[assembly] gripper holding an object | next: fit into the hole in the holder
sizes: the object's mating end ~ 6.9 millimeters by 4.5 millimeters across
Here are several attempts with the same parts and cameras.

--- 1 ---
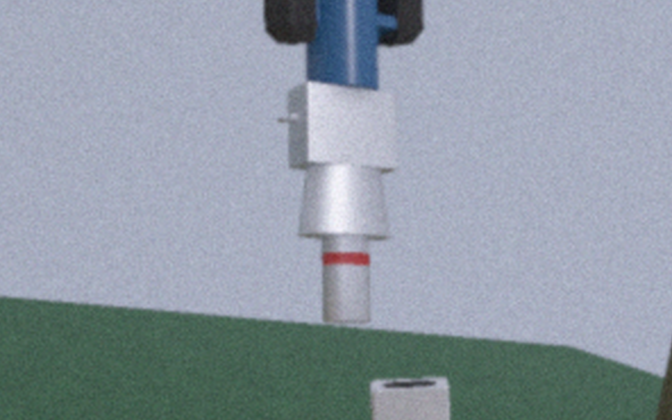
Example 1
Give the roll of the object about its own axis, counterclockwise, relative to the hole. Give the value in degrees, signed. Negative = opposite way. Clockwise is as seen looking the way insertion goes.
31
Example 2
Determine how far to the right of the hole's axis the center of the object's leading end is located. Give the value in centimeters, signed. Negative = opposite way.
-0.8
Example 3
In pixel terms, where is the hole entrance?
[409, 384]
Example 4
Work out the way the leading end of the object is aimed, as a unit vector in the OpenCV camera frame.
[0.03, 0.99, -0.13]
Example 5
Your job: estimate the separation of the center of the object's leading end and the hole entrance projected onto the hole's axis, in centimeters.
0.9 cm

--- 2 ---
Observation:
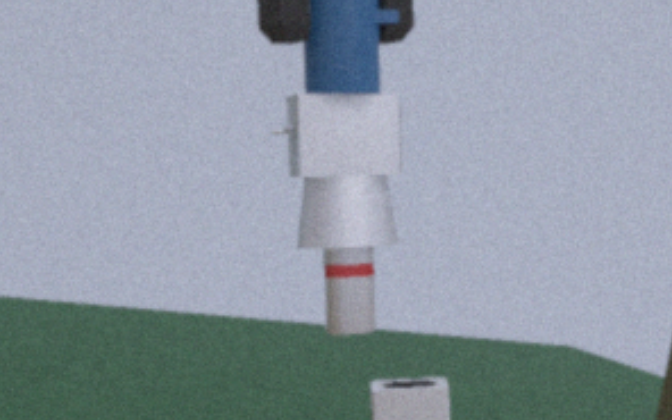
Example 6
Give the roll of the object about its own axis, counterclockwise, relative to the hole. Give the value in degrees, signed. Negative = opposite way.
17
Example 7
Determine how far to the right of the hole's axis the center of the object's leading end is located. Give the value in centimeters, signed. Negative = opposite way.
-0.8
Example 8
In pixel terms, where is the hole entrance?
[409, 384]
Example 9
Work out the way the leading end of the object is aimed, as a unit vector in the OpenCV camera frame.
[0.03, 1.00, 0.06]
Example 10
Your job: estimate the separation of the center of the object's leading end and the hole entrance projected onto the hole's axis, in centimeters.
0.8 cm

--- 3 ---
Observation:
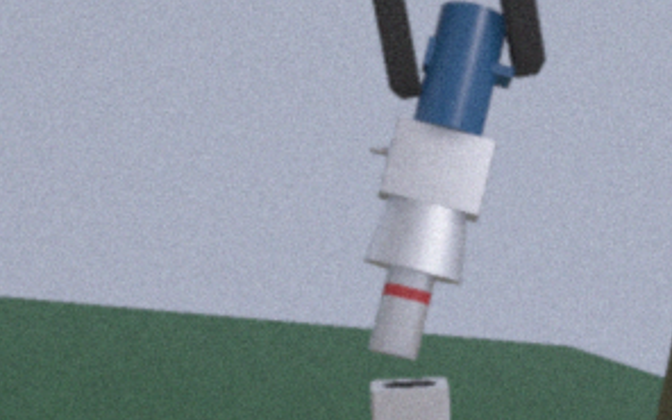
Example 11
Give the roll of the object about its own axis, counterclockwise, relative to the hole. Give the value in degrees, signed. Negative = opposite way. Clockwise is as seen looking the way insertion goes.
0
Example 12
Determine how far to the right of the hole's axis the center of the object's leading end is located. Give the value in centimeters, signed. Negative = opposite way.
-0.2
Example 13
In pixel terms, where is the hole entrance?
[409, 384]
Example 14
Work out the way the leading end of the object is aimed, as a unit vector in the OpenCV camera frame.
[-0.23, 0.96, -0.18]
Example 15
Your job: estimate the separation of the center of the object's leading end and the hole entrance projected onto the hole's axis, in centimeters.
0.4 cm
